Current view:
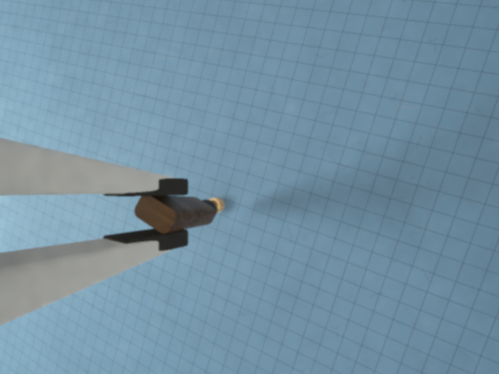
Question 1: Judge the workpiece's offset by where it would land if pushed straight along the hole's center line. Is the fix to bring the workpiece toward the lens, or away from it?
Away from the lens, 7 mm.

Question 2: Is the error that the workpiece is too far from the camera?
No

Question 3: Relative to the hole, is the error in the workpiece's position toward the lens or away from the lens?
Toward the lens

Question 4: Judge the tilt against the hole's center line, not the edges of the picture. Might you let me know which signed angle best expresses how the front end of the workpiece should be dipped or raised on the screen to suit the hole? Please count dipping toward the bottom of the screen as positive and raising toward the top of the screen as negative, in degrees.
-2.4°

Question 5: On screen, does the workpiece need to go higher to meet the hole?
Yes

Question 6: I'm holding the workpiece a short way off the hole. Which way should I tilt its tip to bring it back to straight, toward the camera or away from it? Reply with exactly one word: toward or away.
toward

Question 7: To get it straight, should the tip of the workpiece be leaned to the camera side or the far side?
Lean it 5.8° to the camera side.

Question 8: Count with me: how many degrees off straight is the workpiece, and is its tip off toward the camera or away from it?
5.8 degrees, away from the camera.
